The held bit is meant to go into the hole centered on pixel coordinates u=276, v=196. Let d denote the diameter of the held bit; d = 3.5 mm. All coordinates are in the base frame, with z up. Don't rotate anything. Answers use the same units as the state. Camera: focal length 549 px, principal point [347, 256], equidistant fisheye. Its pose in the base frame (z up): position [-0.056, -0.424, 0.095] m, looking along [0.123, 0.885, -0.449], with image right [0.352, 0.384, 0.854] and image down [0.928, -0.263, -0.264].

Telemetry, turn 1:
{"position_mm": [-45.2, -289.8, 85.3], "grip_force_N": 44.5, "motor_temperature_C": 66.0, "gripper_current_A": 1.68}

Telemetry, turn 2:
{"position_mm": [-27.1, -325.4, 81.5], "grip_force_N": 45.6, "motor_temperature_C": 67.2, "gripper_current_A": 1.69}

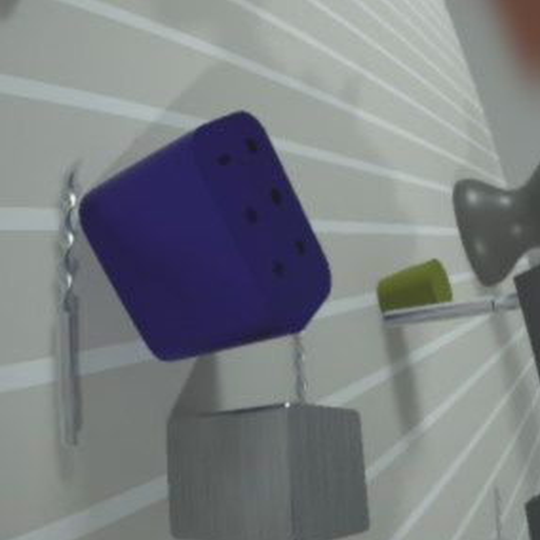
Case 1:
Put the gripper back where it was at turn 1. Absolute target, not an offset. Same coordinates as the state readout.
[-45.2, -289.8, 85.3]
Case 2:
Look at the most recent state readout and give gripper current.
1.69 A
